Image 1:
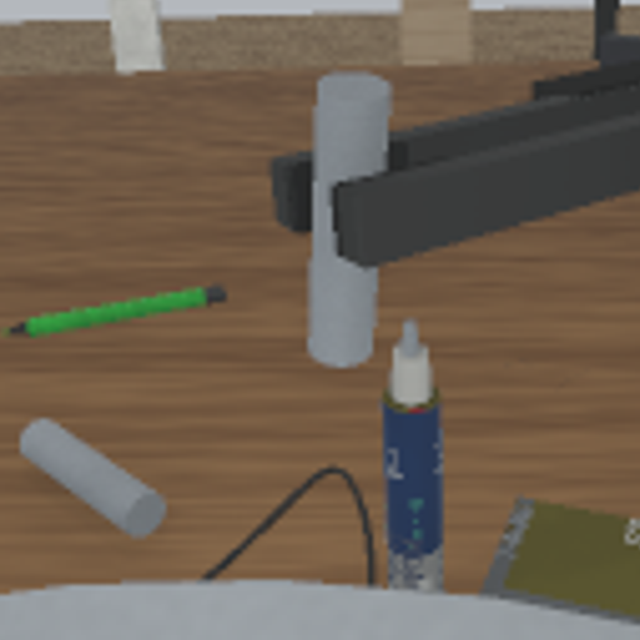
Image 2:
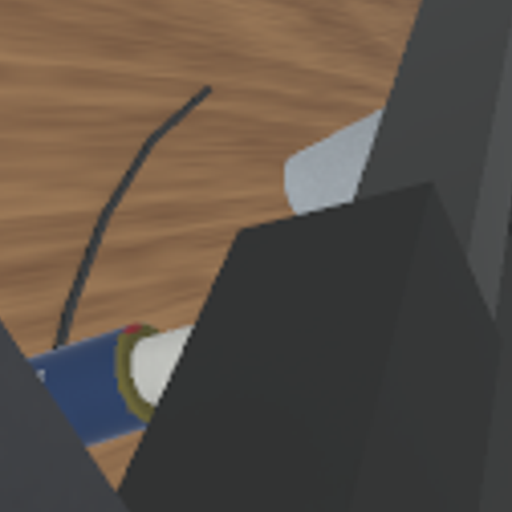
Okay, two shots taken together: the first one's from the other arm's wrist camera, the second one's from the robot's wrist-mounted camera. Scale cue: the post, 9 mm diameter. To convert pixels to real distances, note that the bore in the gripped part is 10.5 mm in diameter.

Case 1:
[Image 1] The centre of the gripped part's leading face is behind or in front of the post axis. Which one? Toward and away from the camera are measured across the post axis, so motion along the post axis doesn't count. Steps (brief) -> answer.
Image 1: leading end at x=340, y=348, post at x=409, y=323
Image 2: leading end at x=313, y=197, post at x=277, y=331
Let g be the gap along the axis, d the offset away from image 1's camera, and s the offset to the right in image 1
s ≈ -14.8 mm
In image 1 it looks -4.8 mm out along the axis: 0.89 g + 0.47 d + 0.02 s = -4.8
In image 2 it looks -16.6 mm across the axis (down is positive): 1.0 d + 0.05 s = -16.6
Solving: g = 3.3 mm, d = -15.9 mm
Final answer: in front
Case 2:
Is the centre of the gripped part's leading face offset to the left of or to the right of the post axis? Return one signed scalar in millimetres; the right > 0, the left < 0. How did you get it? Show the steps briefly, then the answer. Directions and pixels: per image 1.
Leading end at x=340, y=348, post at x=409, y=323
Gap along the axis ≈ 3.2 mm
Pushed straight on, it lands at x=341, y=361
Its miss has a component of 69.9 px to the left
Scale that way ≈ 4.7 px/mm
Offset = 69.9 / 4.7 = 14.9 mm
Final answer: -14.9
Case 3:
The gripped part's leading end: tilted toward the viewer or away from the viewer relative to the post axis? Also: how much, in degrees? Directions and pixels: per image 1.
away, 8°
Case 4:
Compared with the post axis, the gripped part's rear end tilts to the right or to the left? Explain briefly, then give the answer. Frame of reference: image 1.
Leading end at x=340, y=348
50 mm back along its center line: x=352, y=125
If it were straight, that would be at x=327, y=111
The difference has a component of 24.9 px to the right
At about 5.47 px/mm, that's 24.9 / 5.47 = 4.6 mm
Its rear end leans asin(4.6 / 50) = 5° that way, so its leading end points to the left
Final answer: right
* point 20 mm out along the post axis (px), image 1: x=407, y=239
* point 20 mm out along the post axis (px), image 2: x=417, y=286
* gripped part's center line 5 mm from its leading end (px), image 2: x=341, y=182
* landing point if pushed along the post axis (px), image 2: x=292, y=204
